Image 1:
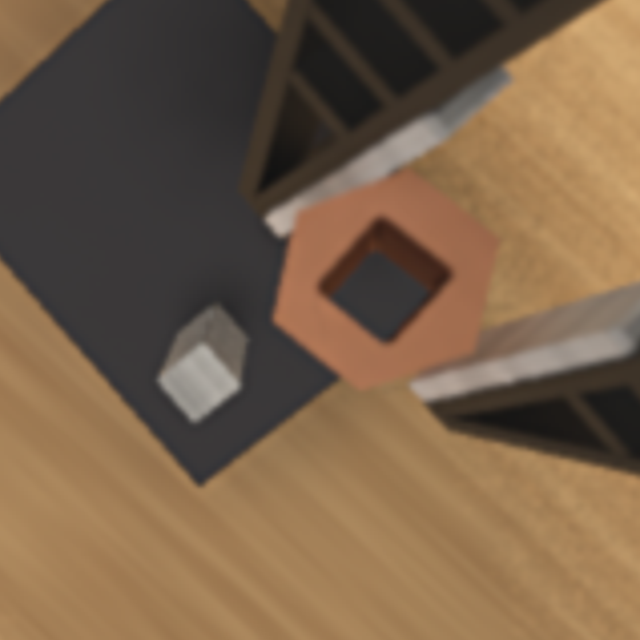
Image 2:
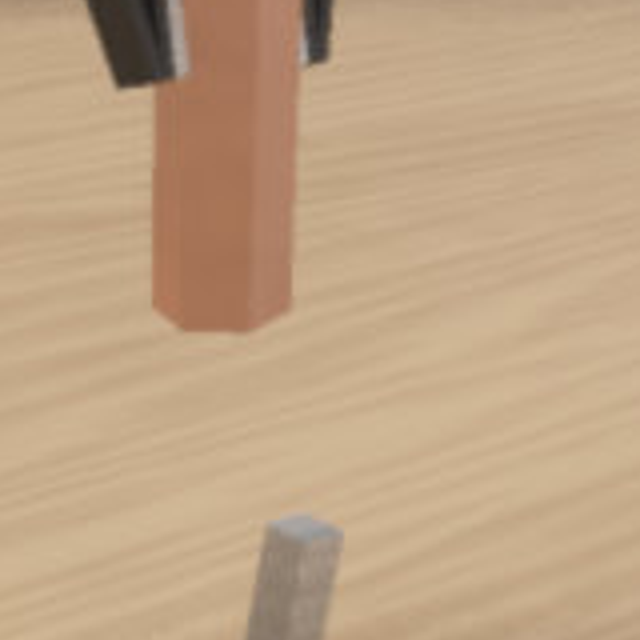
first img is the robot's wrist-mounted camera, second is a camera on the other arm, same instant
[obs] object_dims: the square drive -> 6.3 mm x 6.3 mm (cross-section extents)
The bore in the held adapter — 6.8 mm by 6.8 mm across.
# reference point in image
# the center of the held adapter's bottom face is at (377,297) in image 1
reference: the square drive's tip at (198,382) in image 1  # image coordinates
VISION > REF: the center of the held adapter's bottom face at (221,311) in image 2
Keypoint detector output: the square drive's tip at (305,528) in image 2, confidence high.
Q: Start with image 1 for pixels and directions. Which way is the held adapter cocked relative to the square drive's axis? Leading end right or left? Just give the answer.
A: Right
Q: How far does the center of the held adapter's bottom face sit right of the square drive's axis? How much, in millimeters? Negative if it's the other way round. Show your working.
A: Leading end at (377,297), square drive at (198,382)
Gap along the axis ≈ 18.1 mm
Pushed straight on, it lands at (369,277)
Its miss has a component of 160.7 px right
Scale that way ≈ 9.73 px/mm
Offset = 160.7 / 9.73 = 16.5 mm
Answer: 16.5
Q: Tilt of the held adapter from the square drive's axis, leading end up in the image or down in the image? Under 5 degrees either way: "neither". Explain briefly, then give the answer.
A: Leading end at (377,297)
30 mm back along its center line: (381,288)
If it were straight, that would be at (395,343)
The difference has a component of 53.9 px up in the image
At about 12.66 px/mm, that's 53.9 / 12.66 = 4.3 mm
Its tail end leans asin(4.3 / 30) = 8° that way, so its leading end points down in the image
Answer: Down
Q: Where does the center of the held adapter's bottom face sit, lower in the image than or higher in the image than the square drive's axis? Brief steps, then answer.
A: Leading end at (377,297), square drive at (198,382)
Gap along the axis ≈ 18.1 mm
Pushed straight on, it lands at (369,277)
Its miss has a component of 112.9 px up in the image
Scale that way ≈ 9.31 px/mm
Offset = 112.9 / 9.31 = 12.1 mm
Answer: Higher
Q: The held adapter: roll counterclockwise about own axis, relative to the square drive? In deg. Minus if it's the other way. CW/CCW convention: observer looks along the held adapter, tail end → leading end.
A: 10
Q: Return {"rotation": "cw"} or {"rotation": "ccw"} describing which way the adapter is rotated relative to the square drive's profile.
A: {"rotation": "ccw"}
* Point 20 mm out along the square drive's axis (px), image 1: (189,416)
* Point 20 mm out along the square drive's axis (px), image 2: (339,357)
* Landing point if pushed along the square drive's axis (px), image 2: (195,458)
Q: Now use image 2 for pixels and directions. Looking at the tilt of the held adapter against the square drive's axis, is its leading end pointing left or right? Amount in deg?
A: Right, 8 degrees
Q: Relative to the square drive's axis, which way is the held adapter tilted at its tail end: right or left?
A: Left
